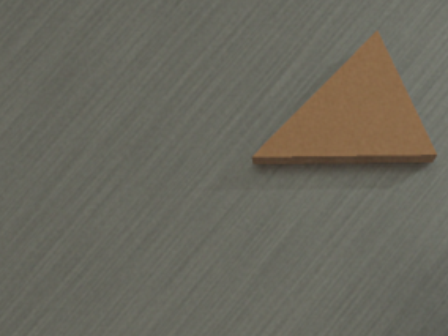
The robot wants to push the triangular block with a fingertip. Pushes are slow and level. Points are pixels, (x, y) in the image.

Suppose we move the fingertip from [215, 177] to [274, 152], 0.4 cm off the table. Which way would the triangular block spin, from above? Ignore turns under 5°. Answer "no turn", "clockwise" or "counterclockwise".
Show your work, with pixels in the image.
In the image, it goes mostly right.
The center of mass is at [354, 117].
The push's line passes through the center of mass.
Pushing right, through the center of mass, slides it with almost no turn.
Answer: no turn
